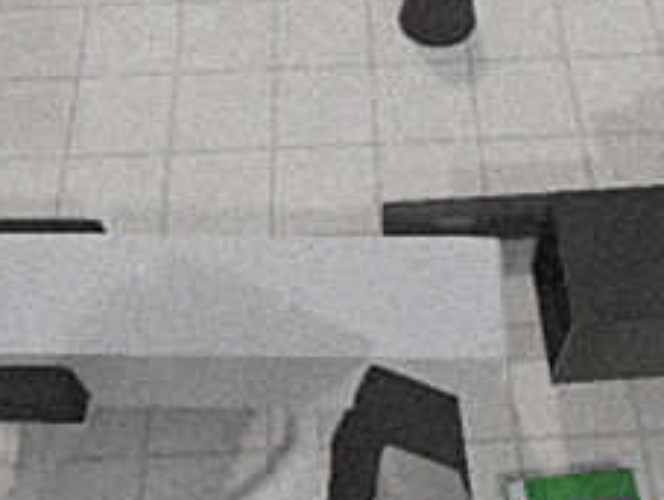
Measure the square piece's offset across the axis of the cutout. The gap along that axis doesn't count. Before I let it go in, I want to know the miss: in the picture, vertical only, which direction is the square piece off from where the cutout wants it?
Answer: Down
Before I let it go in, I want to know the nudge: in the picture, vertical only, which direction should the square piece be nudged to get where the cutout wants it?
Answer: Up
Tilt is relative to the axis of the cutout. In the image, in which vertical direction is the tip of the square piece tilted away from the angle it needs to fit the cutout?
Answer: Down
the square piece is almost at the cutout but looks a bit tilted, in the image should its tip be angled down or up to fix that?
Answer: its tip should be angled up.
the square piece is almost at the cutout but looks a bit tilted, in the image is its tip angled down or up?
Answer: its tip is angled down.
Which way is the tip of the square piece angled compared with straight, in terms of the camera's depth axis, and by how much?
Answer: Toward the camera, 2.0°
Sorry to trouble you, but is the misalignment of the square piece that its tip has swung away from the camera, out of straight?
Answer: No
